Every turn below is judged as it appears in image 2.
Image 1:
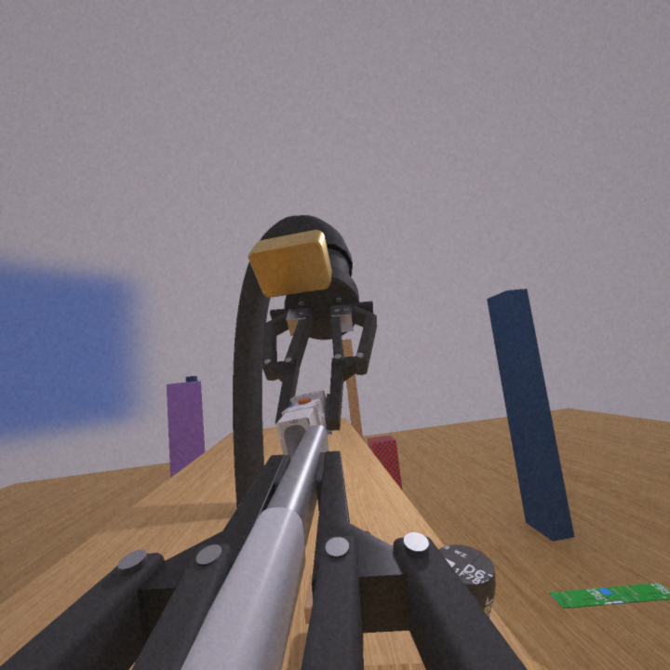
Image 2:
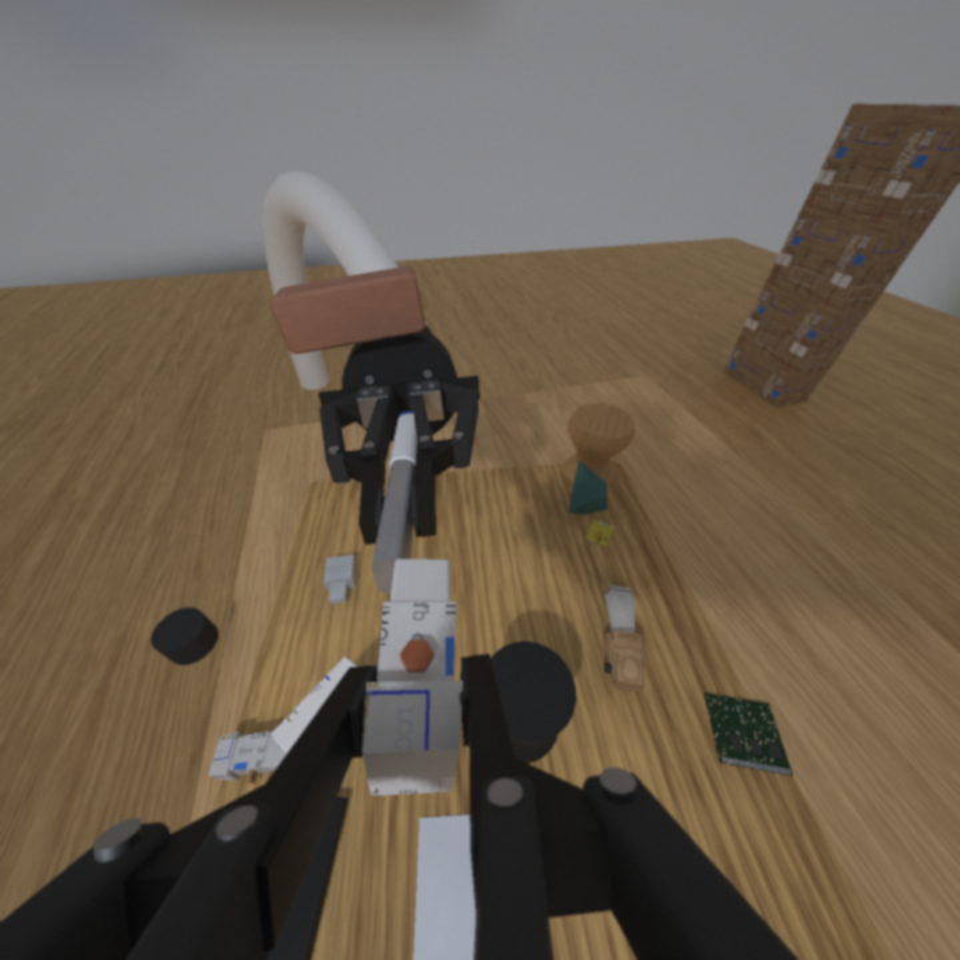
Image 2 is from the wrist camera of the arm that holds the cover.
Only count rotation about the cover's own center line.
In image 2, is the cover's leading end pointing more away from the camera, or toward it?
Away
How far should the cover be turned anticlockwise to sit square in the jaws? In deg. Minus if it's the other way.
+8
